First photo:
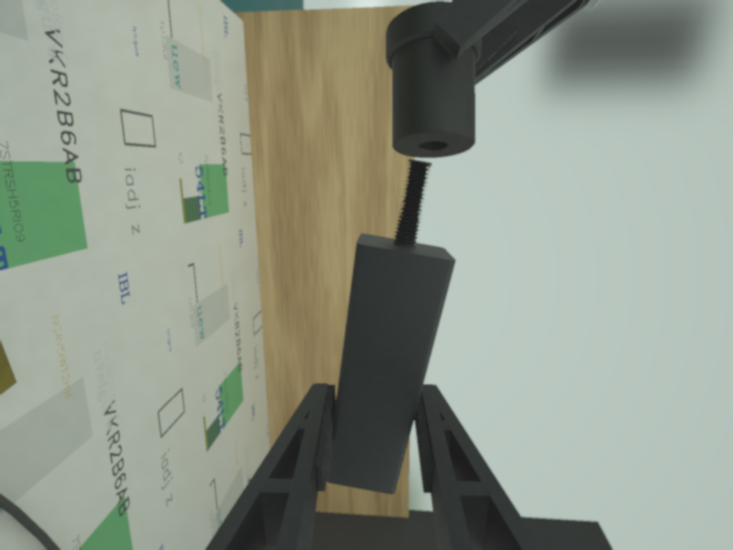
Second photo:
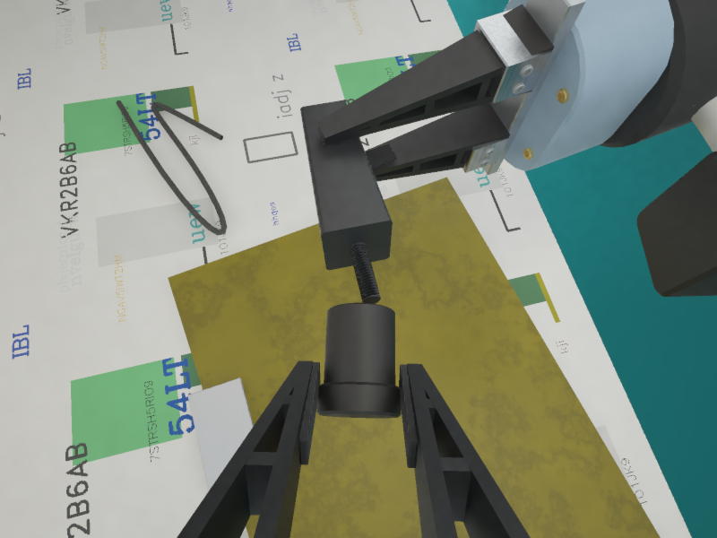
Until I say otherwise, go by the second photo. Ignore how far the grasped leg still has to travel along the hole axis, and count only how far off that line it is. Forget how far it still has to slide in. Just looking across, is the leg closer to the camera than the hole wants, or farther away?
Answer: farther away
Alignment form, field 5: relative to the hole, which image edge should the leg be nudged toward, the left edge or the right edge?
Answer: Left edge
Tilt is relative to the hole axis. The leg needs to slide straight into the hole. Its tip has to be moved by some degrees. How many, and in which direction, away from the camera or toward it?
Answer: 10 degrees, away from the camera.
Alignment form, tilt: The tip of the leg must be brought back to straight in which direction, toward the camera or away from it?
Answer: The tip must be brought back 10° away from the camera.
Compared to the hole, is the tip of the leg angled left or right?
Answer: Right.
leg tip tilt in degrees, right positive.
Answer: 14
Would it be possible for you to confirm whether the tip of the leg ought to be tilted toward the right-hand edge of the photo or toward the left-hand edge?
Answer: It ought to be tilted toward the left-hand edge.
